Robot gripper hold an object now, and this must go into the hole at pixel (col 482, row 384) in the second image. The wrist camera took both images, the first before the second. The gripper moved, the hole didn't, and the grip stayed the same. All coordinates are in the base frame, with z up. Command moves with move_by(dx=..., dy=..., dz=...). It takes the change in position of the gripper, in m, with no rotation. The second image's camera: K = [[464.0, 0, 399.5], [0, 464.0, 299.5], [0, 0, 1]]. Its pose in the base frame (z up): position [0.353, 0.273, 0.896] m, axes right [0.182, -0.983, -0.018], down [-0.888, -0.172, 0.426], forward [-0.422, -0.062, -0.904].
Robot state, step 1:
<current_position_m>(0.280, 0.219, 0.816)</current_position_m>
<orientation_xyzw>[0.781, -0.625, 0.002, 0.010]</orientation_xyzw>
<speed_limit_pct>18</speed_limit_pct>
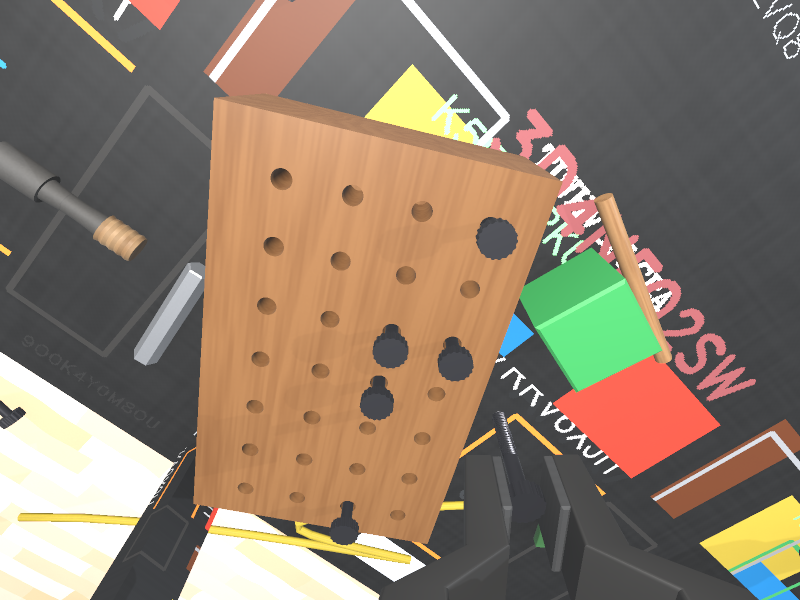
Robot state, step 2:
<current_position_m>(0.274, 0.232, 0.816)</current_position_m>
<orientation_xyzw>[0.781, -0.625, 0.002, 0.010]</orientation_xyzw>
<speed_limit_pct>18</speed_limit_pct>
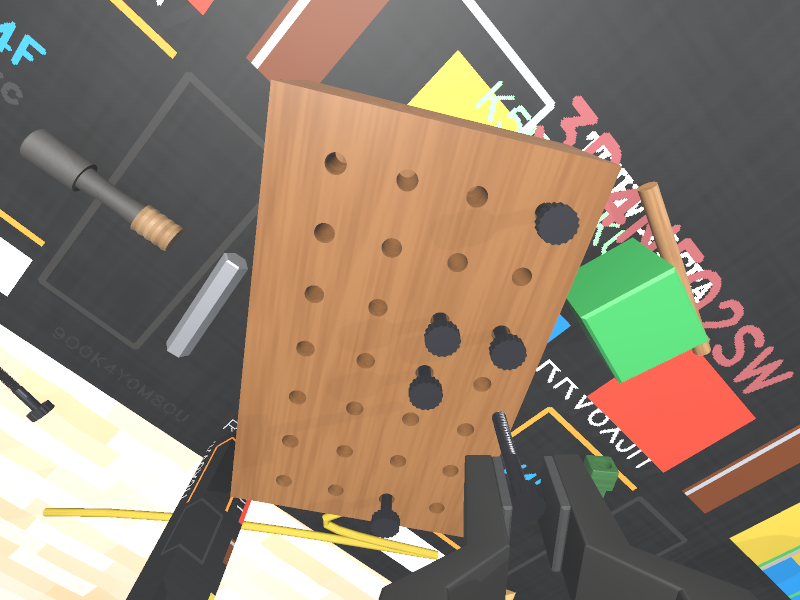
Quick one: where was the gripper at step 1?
(0.280, 0.219, 0.816)

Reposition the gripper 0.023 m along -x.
move_by(dx=-0.023, dy=0.000, dz=0.000)

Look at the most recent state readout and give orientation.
[0.781, -0.625, 0.002, 0.010]

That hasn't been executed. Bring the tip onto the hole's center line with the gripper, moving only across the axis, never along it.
move_by(dx=0.001, dy=0.003, dz=0.000)
